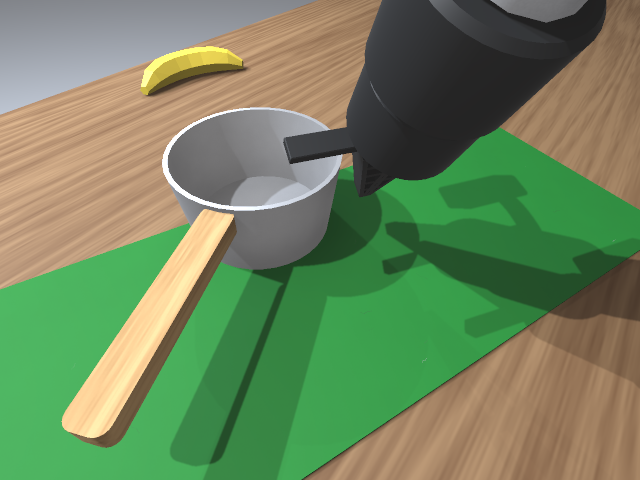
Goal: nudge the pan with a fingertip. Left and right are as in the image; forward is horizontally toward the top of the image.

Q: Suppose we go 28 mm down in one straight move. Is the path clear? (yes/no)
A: yes
